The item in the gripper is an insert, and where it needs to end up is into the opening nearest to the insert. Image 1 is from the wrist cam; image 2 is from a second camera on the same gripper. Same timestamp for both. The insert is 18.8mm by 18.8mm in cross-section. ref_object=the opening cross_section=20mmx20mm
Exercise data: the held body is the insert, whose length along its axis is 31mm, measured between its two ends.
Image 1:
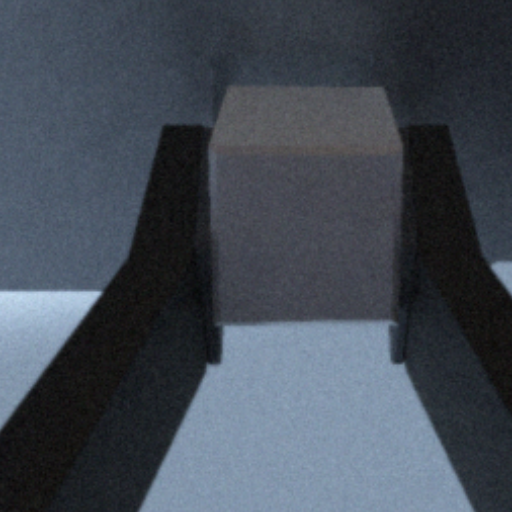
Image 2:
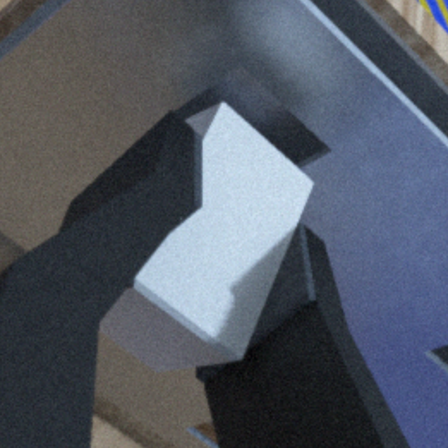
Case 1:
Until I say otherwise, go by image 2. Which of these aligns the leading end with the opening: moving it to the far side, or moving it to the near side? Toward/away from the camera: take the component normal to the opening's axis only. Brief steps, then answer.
Image 2: leading end at (229, 156), opening at (242, 137)
Image 1: leading end at (305, 160), opening at (291, 127)
Let g be the gap along the axis, d the offset away from image 2's camera, and s the offset to the right in image 2
s ≈ -0.8 mm
In image 2 it looks 3.2 mm out along the axis: 0.71 g + 0.7 d = 3.2
In image 1 it looks 4.0 mm out along the axis: 0.41 g - 0.76 d + 0.5 s = 4.0
Solving: g = 6.7 mm, d = -2.2 mm
Answer: far side

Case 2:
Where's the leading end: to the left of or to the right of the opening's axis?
left

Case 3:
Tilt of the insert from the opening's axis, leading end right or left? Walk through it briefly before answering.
Leading end at (229, 156)
30 mm back along its center line: (149, 326)
If it were straight, that would be at (176, 317)
The difference has a component of 22.9 px left
At about 7.61 px/mm, that's 22.9 / 7.61 = 3.0 mm
Its back end leans asin(3.0 / 30) = 6° that way, so its leading end points right
Answer: right

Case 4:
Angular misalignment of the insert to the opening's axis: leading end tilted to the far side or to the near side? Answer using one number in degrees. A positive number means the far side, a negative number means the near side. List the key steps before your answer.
If it were straight, the insert would be seen about 47° from end-on
It's seen about 57° from end-on
Its back end leans 57 - 47 = 10° to the far side, so its leading end points to the near side
Answer: -10
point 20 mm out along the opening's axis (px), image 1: (289, 199)
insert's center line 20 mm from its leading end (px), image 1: (305, 207)
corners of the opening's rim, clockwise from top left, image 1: (210, 53), (371, 54), (367, 196), (216, 196)
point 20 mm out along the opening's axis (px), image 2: (210, 233)
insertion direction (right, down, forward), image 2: [0.25, -0.72, 0.64]
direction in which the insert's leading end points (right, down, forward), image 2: [0.37, -0.78, 0.50]
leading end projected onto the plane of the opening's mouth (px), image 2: (240, 126)
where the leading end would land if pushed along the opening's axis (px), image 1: (305, 137)

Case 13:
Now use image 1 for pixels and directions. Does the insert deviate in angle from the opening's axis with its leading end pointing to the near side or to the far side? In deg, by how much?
11° to the far side

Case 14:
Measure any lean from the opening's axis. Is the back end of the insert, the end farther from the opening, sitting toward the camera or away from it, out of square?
Toward the camera
